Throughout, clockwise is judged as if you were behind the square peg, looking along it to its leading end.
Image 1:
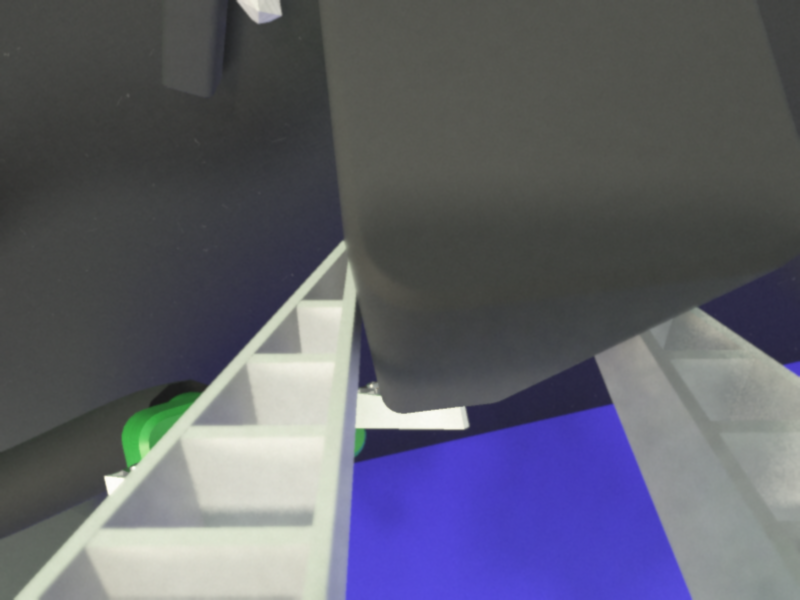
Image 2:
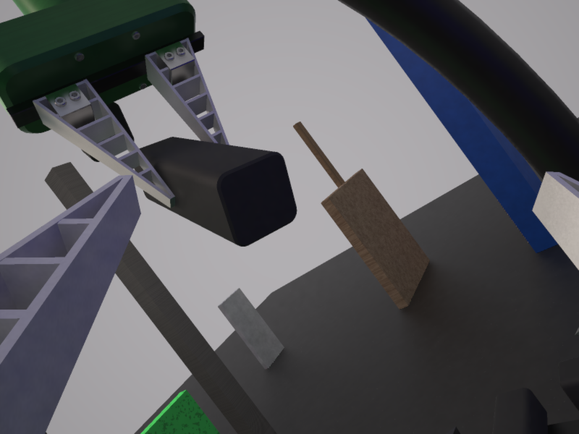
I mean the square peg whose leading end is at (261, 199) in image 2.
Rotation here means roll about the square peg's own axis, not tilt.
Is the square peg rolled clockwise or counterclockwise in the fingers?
Counterclockwise
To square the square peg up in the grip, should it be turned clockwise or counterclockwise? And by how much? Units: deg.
6° clockwise
